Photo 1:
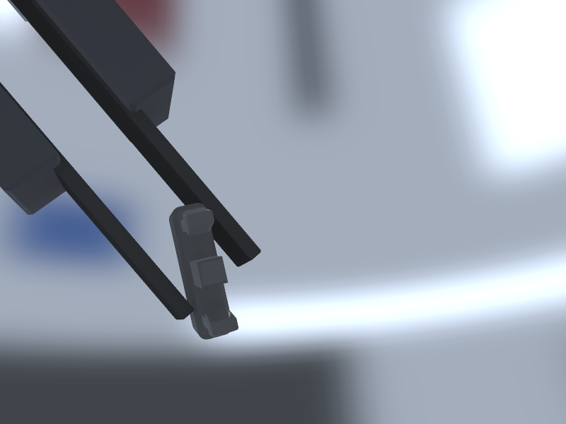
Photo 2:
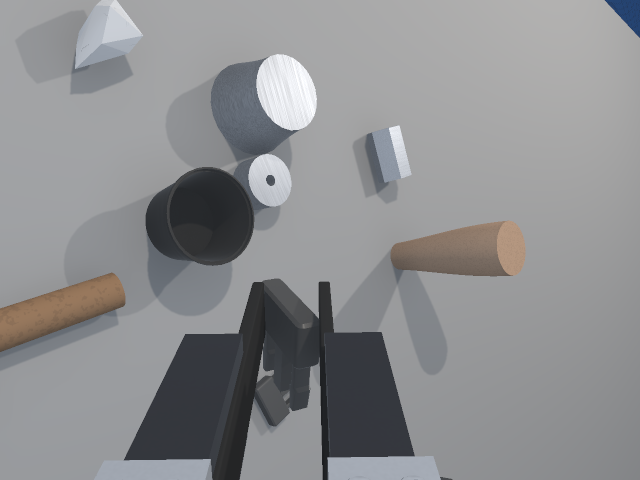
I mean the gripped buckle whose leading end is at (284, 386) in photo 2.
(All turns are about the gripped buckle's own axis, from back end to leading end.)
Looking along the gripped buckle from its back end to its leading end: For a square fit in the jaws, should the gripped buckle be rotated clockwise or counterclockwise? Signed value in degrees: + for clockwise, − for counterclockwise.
27
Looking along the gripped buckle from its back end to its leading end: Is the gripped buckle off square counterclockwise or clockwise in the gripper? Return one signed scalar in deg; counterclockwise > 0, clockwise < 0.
27
